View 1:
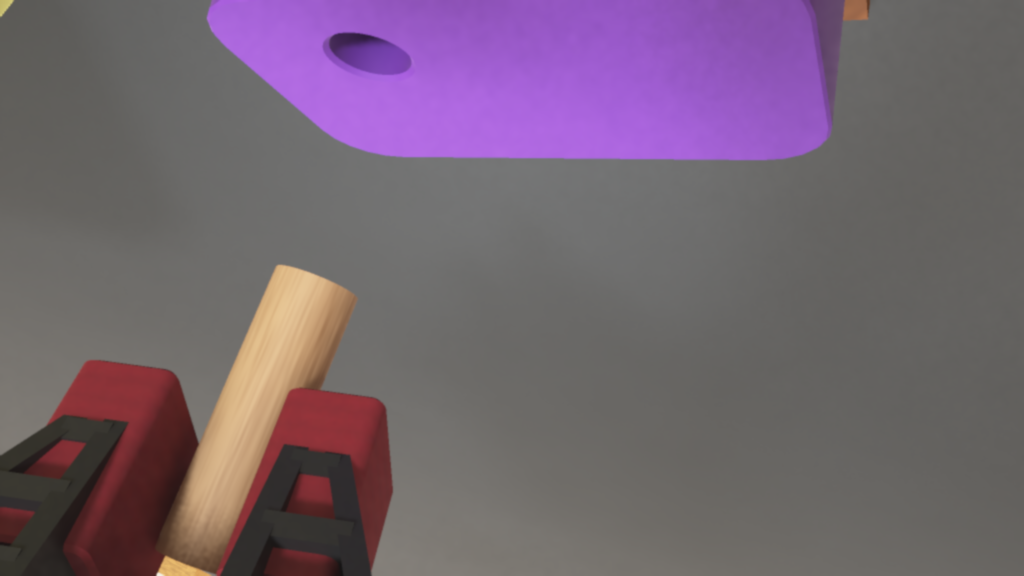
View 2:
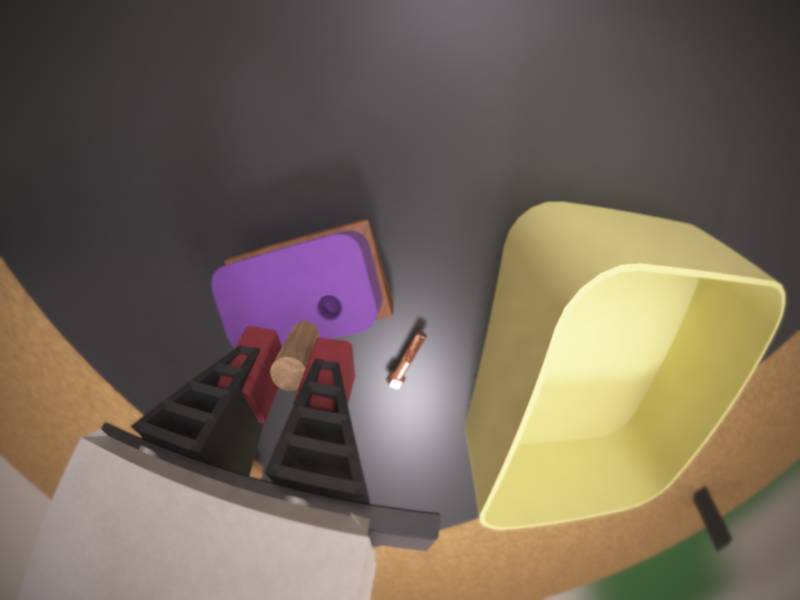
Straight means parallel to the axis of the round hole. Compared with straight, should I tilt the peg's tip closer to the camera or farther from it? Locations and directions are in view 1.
Farther from the camera.

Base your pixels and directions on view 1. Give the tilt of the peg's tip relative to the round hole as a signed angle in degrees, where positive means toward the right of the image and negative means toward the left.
+9°

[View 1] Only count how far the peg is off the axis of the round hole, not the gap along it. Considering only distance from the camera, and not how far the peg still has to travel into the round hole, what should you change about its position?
Move it farther from the camera
